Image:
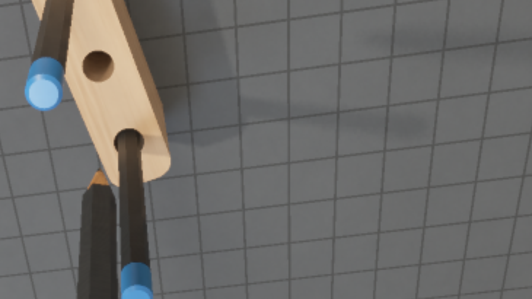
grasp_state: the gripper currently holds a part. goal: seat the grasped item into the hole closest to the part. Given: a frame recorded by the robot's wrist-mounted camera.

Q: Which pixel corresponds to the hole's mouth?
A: [98, 66]
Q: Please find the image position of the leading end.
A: [99, 169]
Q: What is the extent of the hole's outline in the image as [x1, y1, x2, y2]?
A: [82, 50, 114, 82]
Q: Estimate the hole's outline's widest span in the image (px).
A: 32
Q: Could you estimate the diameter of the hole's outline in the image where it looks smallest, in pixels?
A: 32
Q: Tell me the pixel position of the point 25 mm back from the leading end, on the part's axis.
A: [99, 211]
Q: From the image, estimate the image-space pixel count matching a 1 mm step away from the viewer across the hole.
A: 2.7
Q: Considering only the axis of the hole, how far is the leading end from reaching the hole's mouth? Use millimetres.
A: 87.7 mm
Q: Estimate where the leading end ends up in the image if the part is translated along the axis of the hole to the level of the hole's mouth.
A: [101, 65]
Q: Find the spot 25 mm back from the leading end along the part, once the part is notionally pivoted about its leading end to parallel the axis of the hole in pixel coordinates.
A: [99, 211]
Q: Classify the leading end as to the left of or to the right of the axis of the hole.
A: Right
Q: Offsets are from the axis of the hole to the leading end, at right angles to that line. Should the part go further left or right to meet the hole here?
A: left
